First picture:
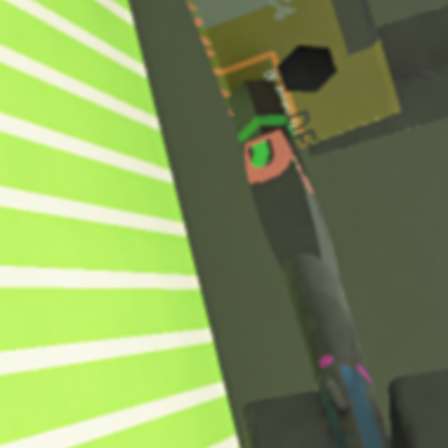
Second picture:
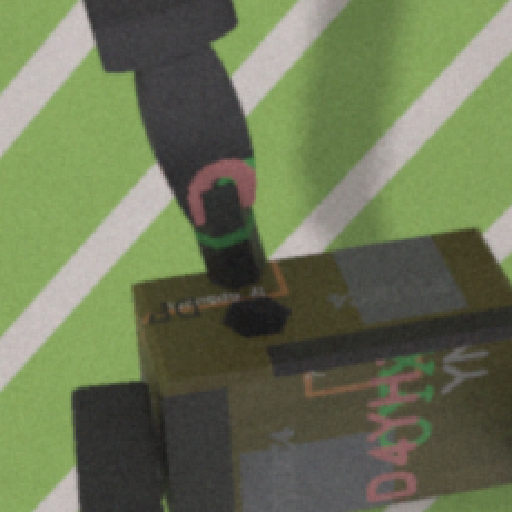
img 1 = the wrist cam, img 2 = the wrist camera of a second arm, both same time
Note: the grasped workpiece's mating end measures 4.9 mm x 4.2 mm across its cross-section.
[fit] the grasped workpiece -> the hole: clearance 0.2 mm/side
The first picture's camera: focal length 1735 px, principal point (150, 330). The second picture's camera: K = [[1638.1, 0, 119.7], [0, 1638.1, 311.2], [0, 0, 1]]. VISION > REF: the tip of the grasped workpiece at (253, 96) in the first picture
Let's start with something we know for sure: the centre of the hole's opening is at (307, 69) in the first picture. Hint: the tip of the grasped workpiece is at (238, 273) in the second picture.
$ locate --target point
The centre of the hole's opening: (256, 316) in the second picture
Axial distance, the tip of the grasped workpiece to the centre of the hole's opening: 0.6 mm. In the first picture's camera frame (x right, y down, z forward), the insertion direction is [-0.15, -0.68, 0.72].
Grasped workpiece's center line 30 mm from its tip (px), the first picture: (342, 377)
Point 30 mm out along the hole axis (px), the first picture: (394, 301)
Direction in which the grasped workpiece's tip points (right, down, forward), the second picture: [0.27, 0.75, 0.60]
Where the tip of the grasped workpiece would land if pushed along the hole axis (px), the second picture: (239, 278)
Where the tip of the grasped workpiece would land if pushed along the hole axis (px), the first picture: (252, 92)
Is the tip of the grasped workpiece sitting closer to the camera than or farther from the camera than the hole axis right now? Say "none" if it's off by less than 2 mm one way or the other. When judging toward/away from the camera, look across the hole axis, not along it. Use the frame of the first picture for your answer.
none
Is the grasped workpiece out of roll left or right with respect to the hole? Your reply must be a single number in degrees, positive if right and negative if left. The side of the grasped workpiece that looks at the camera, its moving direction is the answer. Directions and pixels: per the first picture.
-5
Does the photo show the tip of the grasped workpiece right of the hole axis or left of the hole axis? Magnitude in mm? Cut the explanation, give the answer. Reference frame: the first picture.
Left, 5.1 mm
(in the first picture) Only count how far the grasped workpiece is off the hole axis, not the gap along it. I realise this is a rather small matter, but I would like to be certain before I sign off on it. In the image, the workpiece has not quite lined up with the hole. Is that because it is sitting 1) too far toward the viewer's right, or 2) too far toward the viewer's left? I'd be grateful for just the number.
2
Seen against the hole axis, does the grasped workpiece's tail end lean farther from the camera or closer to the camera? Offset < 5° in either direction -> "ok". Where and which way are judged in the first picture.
Farther
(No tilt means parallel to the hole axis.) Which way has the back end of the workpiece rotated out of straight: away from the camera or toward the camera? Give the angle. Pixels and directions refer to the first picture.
Away from the camera, 11°
